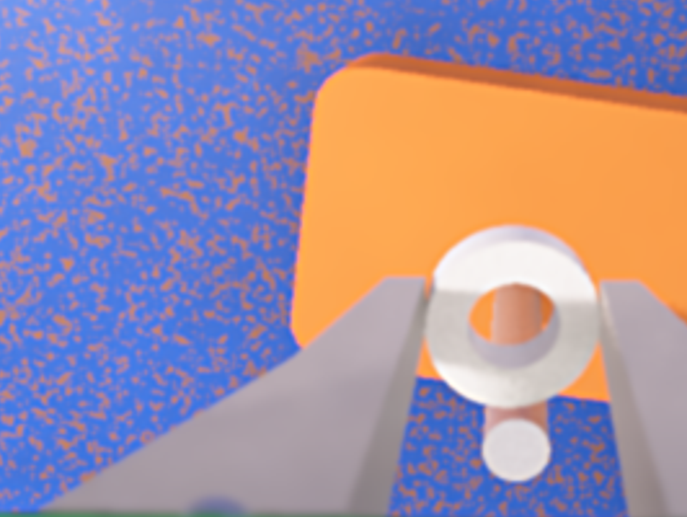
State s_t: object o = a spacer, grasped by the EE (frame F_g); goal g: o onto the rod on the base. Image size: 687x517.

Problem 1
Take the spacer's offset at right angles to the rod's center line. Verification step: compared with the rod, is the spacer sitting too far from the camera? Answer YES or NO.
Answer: NO
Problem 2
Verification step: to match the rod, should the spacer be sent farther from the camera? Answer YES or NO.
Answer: YES
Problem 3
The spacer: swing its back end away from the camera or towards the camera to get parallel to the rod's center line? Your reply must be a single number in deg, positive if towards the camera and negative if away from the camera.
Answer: 1
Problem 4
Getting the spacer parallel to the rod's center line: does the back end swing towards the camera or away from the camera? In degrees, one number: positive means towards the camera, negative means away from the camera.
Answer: 1
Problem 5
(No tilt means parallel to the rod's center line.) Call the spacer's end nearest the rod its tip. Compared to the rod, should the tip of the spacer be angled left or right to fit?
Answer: Right.
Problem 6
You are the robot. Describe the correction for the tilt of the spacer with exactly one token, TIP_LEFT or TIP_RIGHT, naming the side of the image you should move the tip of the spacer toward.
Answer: TIP_RIGHT
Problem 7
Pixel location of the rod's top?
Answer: (516, 450)
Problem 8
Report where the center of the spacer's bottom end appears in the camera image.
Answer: (510, 304)
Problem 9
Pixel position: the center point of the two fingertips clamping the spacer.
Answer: (512, 304)
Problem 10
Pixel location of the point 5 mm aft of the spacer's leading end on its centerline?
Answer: (513, 322)
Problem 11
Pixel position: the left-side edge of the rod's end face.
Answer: (483, 450)
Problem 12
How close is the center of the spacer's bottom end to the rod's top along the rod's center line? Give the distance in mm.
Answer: 10.7 mm
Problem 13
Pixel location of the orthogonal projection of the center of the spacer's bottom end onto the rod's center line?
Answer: (515, 499)
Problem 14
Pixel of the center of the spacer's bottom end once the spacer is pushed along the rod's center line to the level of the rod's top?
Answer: (511, 271)
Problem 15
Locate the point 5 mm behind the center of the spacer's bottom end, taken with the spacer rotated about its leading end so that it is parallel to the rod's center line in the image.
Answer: (509, 322)
